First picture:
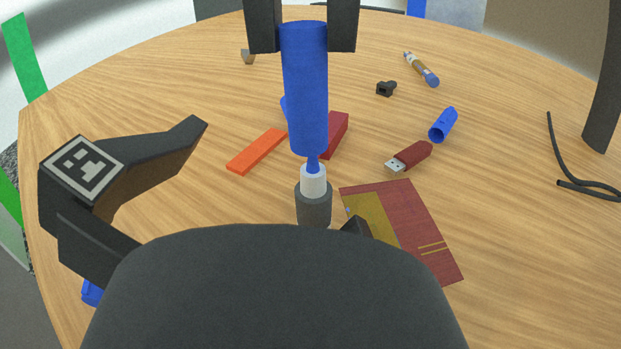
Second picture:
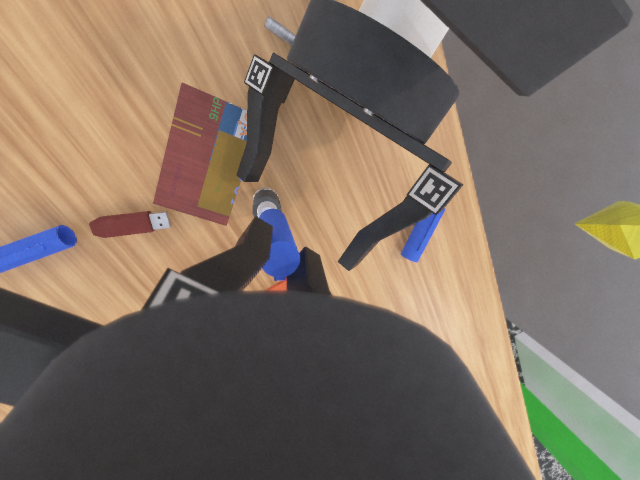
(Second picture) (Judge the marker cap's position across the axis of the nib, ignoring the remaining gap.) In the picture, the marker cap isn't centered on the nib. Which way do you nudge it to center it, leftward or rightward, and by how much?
Leftward, 2.3 mm
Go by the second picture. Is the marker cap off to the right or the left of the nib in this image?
The right
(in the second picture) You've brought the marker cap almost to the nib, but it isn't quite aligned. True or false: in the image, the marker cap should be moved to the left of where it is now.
True
